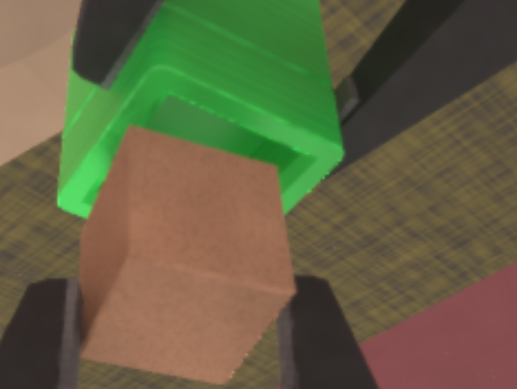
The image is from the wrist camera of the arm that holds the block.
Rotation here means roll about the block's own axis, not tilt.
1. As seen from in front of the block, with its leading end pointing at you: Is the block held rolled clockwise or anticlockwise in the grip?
Anticlockwise

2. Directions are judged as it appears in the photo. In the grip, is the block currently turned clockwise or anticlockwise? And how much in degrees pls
24° clockwise

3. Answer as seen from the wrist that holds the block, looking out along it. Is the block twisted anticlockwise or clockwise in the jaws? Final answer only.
Clockwise

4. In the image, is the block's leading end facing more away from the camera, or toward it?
Away

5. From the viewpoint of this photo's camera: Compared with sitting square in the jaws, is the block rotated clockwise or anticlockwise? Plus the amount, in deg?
24° clockwise
